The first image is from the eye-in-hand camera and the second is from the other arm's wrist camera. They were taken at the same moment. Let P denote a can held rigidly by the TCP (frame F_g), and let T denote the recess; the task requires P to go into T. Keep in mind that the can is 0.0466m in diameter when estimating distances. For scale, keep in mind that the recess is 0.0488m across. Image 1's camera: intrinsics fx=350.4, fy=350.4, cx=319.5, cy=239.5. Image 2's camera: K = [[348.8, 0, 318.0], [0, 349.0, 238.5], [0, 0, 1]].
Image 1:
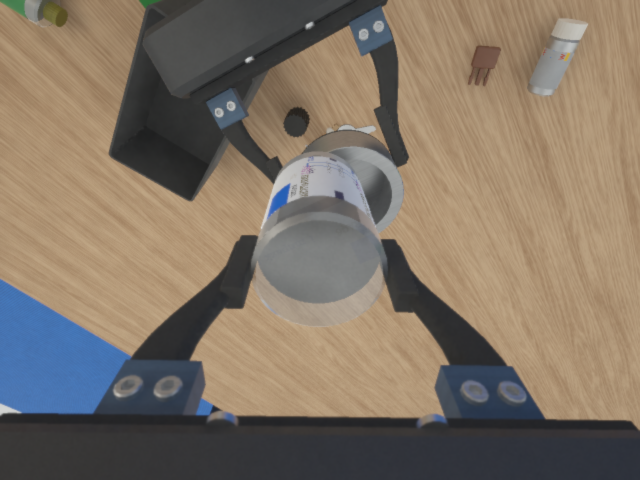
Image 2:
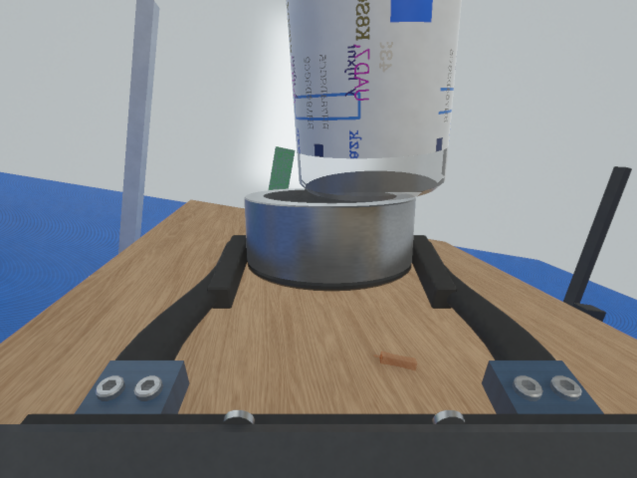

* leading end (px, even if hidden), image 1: [317, 193]
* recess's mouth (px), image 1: [348, 199]
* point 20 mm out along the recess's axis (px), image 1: [352, 219]
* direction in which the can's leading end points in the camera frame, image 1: [-0.02, -0.47, 0.88]
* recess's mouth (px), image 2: [329, 194]
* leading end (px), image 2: [369, 183]
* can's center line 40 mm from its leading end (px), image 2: [370, 45]
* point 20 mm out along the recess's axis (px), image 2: [329, 138]
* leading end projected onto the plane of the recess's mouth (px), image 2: [369, 199]
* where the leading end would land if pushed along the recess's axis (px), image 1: [317, 189]
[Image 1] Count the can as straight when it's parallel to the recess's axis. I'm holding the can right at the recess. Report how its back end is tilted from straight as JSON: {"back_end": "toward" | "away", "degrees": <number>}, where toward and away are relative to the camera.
{"back_end": "toward", "degrees": 9}
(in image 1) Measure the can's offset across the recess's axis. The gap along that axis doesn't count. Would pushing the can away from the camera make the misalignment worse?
No
